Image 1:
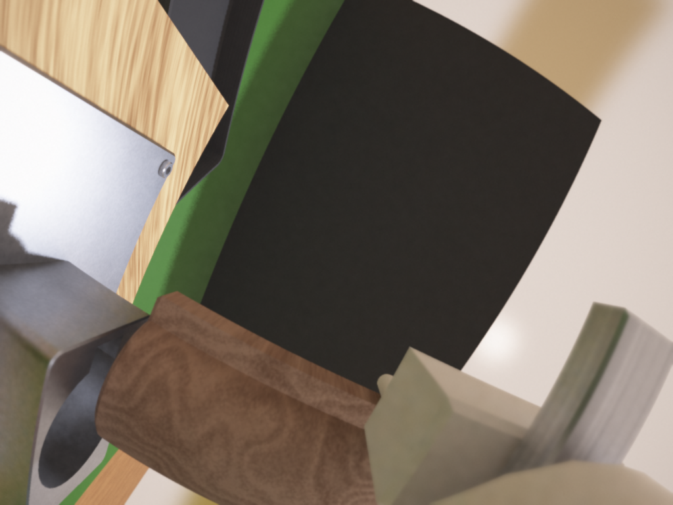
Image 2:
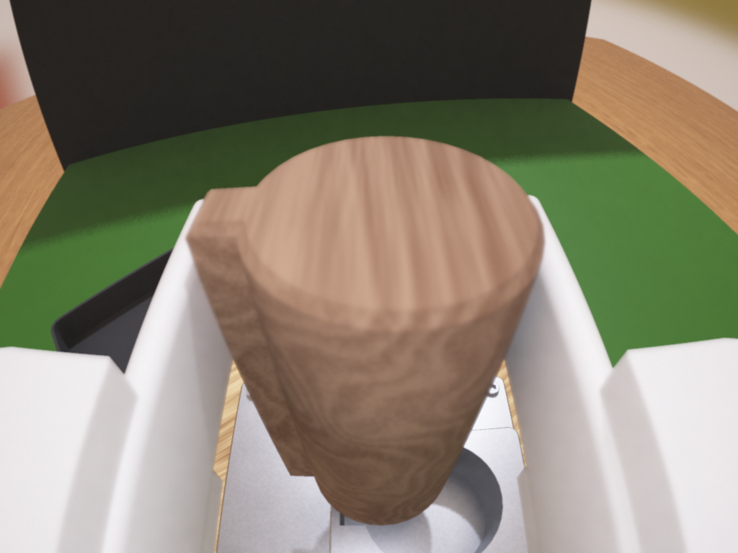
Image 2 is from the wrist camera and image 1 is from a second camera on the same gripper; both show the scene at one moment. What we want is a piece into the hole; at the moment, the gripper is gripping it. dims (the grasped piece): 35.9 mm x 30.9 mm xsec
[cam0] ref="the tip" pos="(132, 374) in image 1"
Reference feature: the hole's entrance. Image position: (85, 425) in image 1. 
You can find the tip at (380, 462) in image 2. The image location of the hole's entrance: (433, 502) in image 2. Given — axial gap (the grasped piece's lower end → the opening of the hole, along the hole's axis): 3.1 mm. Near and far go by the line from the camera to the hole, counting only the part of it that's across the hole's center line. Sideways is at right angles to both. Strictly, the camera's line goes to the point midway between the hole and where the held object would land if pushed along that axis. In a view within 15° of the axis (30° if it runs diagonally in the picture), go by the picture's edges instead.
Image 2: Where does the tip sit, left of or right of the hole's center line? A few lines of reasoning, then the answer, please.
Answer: Tip at (380, 462), hole at (433, 502)
Gap along the axis ≈ 3.1 mm
Pushed straight in, it lands at (380, 466)
Its miss has a component of 60.7 px left
Scale that way ≈ 4.3 px/mm
Offset = 60.7 / 4.3 = 14.1 mm
Answer: Left
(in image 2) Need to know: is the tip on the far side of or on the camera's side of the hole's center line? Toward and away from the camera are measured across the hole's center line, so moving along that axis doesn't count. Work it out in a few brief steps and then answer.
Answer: Image 2: tip at (380, 462), hole at (433, 502)
Image 1: tip at (132, 374), hole at (85, 425)
Let g be the gap along the axis, d the offset away from image 2's camera, and s the offset to the right in image 2
s ≈ -14.1 mm
In image 2 it looks 3.1 mm out along the axis: 0.28 g + 0.93 d + 0.24 s = 3.1
In image 1 it looks 2.7 mm out along the axis: 0.95 g + 0.28 d + 0.14 s = 2.7
Solving: g = 3.1 mm, d = 6.0 mm
Answer: Far side
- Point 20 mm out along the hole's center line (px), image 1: (167, 477)
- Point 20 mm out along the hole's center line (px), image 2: (447, 476)
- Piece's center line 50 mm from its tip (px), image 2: (387, 329)
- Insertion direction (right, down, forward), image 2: [0.01, 0.71, 0.70]
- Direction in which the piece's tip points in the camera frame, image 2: [0.01, 0.71, 0.70]
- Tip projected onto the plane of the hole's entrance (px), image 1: (121, 366)
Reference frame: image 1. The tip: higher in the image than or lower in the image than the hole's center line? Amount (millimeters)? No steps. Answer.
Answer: Higher, 15.3 mm
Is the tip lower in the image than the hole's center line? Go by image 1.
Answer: No
